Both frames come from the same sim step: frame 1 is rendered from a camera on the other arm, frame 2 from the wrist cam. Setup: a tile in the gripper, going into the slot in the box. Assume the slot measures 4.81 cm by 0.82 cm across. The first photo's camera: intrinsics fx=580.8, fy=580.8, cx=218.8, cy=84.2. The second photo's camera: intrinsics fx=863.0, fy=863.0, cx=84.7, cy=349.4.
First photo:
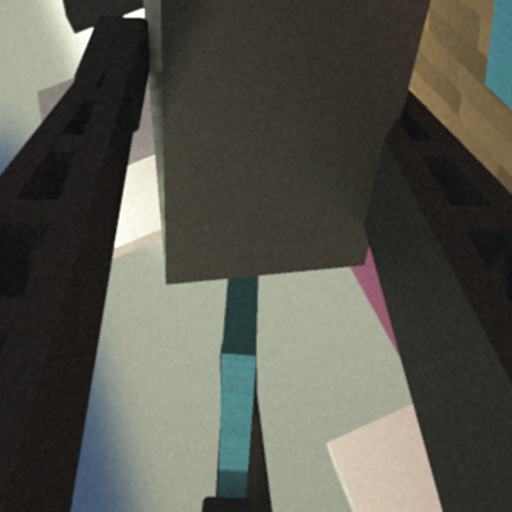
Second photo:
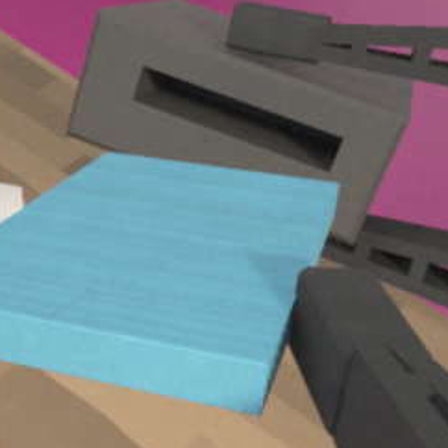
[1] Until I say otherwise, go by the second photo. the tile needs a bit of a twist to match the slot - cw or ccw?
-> cw
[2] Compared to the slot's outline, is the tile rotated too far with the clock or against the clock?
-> against
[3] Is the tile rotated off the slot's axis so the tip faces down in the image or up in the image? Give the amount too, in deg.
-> Up, 1 degree
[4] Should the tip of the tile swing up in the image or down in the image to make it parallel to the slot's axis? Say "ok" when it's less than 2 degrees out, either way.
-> ok
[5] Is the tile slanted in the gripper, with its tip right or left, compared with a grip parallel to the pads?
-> Right
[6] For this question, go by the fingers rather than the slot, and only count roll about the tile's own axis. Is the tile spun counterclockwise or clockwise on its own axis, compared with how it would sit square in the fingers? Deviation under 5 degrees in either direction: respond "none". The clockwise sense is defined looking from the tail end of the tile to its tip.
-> none
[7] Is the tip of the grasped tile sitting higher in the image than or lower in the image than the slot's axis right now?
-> Lower
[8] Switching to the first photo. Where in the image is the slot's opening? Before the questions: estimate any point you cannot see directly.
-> (214, 139)
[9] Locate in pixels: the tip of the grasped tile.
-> (244, 257)
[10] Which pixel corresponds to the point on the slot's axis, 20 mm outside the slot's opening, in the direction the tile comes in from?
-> (211, 211)
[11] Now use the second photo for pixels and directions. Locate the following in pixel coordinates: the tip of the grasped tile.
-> (217, 183)
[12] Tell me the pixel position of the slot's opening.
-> (234, 118)
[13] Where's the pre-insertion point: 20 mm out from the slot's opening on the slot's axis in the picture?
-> (216, 133)
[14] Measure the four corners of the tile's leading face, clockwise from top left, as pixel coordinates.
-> (108, 151), (340, 182), (333, 216), (106, 183)
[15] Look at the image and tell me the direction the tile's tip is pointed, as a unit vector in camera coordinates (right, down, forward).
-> [0.34, -0.41, 0.85]
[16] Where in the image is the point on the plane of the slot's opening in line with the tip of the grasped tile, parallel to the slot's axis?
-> (244, 154)
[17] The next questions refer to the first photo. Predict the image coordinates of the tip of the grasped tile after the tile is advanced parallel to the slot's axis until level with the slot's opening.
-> (253, 152)
